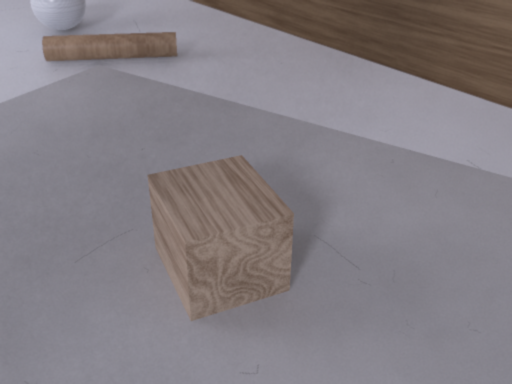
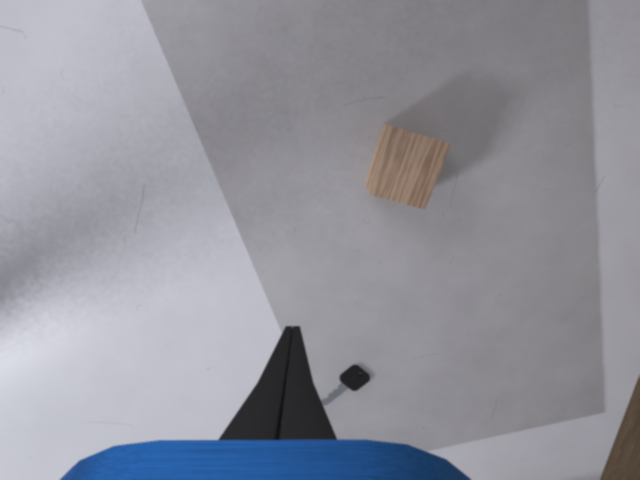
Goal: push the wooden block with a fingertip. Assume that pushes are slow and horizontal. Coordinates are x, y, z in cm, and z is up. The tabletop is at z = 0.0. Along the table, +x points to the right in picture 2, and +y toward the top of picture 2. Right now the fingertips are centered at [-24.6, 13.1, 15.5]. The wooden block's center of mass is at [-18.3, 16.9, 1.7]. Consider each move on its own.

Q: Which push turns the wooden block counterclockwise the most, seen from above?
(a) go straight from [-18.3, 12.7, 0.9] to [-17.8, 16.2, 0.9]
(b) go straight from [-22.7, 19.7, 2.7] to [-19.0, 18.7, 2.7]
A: (a)

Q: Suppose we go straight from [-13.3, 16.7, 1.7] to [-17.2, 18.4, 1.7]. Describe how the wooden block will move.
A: It slides, and turns counterclockwise by about 30° (seen from above).

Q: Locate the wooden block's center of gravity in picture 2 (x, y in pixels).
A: [403, 165]

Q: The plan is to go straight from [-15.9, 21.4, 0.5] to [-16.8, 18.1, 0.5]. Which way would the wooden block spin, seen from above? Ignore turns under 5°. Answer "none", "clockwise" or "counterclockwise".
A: clockwise

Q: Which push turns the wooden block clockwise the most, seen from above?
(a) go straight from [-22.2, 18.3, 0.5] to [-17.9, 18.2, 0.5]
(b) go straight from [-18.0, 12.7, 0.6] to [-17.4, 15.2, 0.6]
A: (a)

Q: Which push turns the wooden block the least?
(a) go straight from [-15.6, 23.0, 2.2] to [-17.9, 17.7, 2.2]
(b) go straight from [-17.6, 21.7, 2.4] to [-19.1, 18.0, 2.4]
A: (a)
